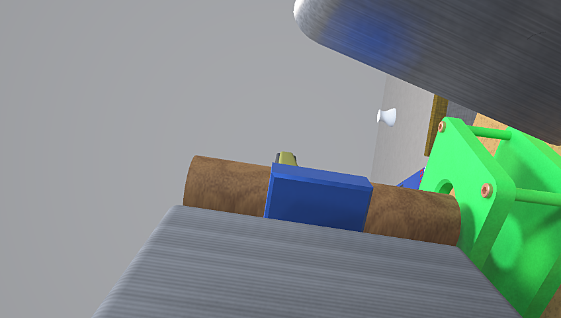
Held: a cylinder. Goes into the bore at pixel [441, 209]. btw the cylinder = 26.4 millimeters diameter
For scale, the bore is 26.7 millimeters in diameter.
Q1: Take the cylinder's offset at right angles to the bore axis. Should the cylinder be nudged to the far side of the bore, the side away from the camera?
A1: Yes
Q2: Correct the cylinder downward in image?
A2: No
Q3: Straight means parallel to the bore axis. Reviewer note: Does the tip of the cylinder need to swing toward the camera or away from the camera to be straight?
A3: The tip needs to swing 3° toward the camera.
